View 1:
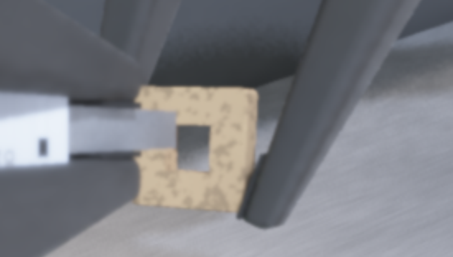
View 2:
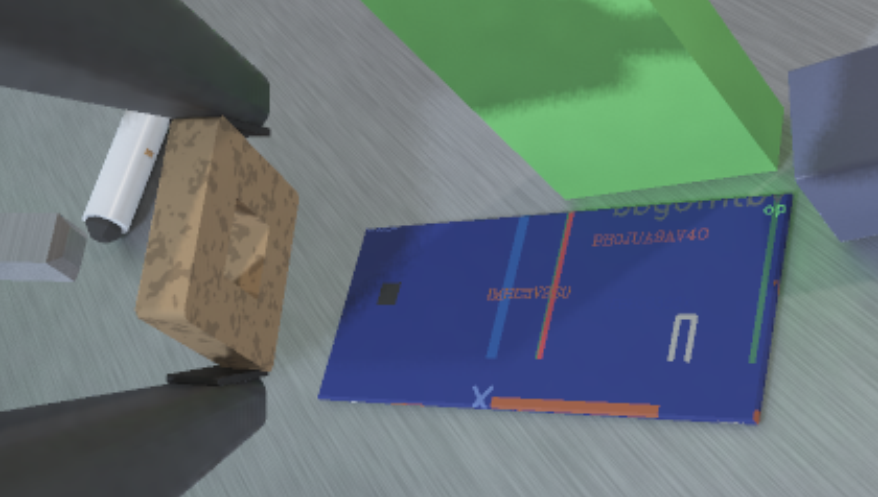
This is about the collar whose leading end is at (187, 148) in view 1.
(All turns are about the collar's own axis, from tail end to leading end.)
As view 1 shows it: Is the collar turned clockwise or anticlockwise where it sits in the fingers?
Anticlockwise
